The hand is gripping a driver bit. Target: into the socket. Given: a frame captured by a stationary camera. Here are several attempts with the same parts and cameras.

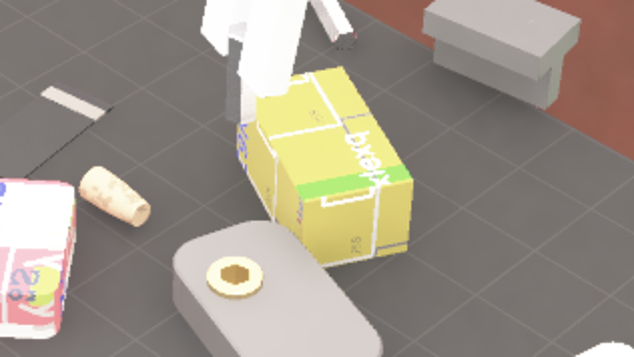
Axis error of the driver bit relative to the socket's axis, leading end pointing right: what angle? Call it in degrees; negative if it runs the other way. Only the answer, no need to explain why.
0

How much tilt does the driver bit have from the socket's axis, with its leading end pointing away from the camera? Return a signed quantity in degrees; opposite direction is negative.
0

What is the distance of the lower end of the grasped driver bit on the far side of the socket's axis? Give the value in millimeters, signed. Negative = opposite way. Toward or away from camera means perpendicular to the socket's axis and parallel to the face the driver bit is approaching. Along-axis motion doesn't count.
0.0

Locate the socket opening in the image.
(235, 274)

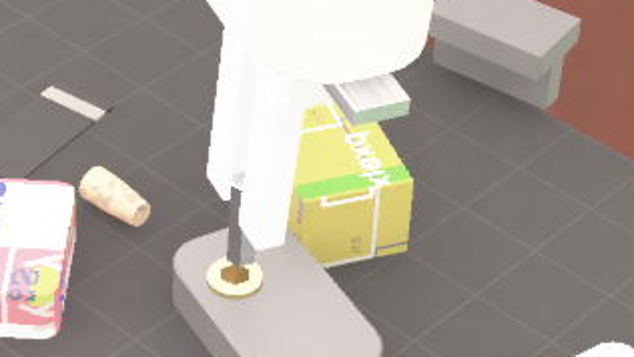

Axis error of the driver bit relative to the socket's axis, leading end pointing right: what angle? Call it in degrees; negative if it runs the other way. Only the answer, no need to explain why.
-1

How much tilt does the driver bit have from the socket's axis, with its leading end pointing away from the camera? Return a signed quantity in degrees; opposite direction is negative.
0

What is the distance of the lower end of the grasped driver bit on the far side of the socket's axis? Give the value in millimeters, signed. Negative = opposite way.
-2.4

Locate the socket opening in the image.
(235, 274)

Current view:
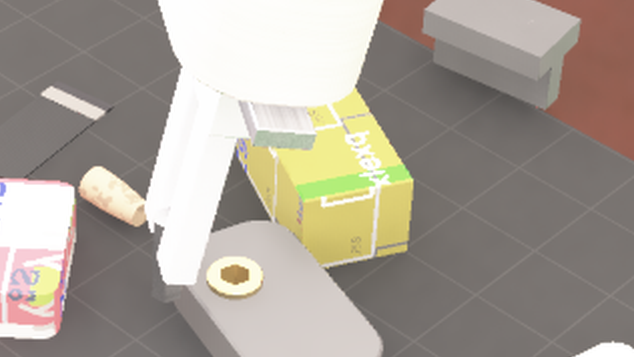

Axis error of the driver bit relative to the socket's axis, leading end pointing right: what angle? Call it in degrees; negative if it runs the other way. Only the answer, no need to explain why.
-1

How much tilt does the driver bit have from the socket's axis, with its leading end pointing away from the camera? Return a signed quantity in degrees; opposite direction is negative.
0

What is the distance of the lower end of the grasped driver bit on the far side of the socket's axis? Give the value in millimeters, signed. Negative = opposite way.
-9.5

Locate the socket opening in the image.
(235, 274)

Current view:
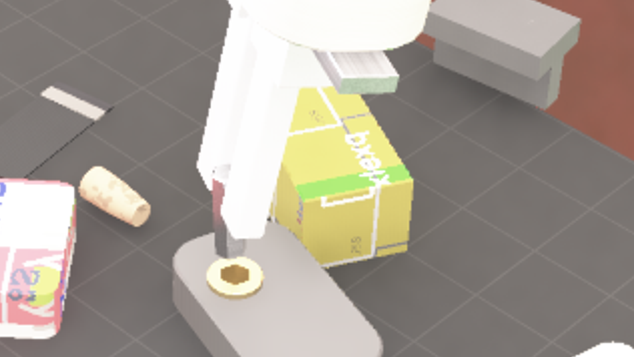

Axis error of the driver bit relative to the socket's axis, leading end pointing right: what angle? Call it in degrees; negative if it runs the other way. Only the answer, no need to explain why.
4

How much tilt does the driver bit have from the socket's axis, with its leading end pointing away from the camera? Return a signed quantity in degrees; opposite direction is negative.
-1

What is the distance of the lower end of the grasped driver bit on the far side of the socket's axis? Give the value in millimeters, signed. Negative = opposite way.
-0.5

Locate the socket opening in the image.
(235, 274)
